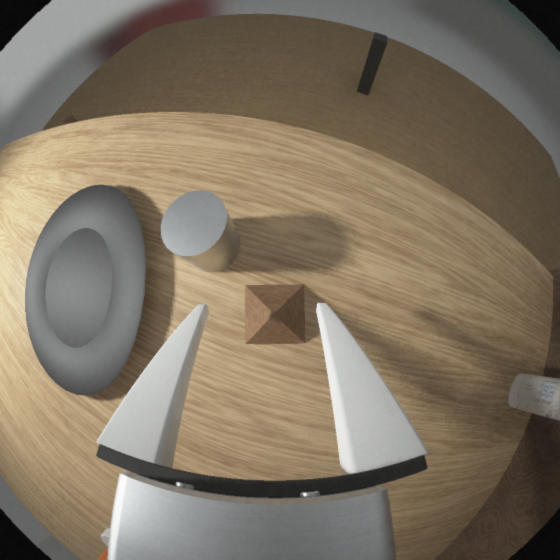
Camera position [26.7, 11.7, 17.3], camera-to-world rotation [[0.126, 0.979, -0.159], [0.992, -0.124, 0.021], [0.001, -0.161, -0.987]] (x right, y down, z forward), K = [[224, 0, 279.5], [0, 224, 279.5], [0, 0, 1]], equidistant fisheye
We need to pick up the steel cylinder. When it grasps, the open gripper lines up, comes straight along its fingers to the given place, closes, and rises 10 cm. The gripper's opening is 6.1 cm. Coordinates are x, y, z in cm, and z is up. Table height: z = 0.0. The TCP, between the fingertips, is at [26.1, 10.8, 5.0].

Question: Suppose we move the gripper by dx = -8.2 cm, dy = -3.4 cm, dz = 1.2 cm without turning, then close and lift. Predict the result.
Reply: The fingers miss it, and close on air.
